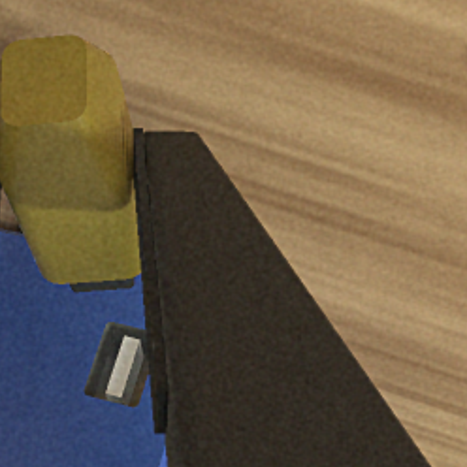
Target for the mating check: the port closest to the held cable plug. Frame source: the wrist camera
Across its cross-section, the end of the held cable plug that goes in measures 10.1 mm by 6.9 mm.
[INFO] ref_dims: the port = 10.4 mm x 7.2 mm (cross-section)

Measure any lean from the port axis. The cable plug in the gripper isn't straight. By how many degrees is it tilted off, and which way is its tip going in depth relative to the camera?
2°, tip away from the camera
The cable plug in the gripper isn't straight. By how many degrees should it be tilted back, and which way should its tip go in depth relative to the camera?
2°, tip toward the camera
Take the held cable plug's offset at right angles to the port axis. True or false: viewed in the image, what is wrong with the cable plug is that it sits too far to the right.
True
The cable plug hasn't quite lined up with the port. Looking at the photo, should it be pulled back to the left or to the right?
It should be pulled back to the left.
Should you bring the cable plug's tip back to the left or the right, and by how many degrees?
The left, 2°
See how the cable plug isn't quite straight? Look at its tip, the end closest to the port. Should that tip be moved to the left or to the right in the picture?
Left
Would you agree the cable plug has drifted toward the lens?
No
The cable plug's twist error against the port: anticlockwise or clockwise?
The twist error is anticlockwise.
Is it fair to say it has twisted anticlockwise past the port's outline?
Yes
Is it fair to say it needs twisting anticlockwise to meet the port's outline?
No
